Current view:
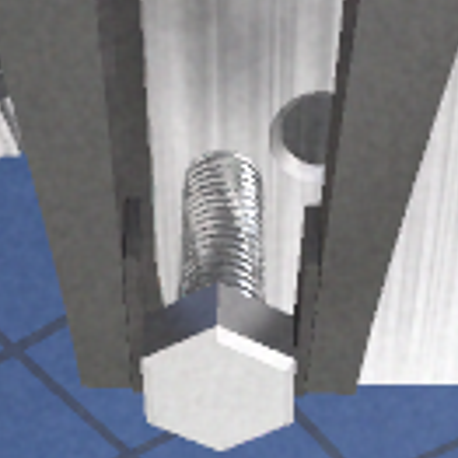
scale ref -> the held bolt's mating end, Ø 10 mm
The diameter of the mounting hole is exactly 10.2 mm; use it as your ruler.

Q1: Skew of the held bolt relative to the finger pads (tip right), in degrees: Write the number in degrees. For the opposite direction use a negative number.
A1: 0

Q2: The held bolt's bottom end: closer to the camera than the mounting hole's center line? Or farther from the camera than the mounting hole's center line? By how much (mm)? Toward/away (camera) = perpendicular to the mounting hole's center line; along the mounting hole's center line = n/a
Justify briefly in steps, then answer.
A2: Tip at [223, 183], mounting hole at [321, 138]
Gap along the axis ≈ 11.5 mm
Pushed straight in, it lands at [224, 127]
Its miss has a component of 12.6 px closer to the camera
Scale that way ≈ 6.95 px/mm
Offset = 12.6 / 6.95 = 1.8 mm
Answer: closer, 1.8 mm
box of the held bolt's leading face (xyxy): [183, 149, 263, 216]
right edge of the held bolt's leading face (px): [263, 182]
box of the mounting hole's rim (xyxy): [281, 102, 361, 172]
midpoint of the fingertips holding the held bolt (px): [219, 367]
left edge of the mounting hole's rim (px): [280, 139]
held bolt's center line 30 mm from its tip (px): [219, 353]
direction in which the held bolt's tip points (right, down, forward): [-0.01, -0.78, 0.62]
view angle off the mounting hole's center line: 34°
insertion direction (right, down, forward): [-0.01, -0.78, 0.62]
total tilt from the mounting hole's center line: 0°
